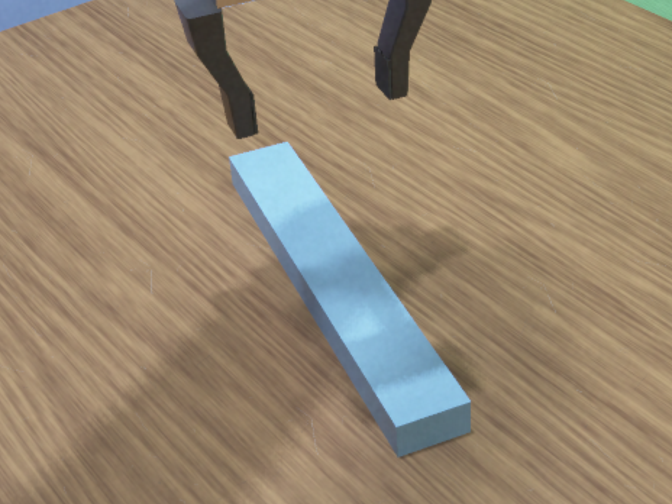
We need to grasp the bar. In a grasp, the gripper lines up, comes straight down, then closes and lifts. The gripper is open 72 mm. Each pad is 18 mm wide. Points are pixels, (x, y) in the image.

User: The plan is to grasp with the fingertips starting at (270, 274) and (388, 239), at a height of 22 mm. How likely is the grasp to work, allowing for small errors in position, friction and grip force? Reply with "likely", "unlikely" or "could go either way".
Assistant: could go either way
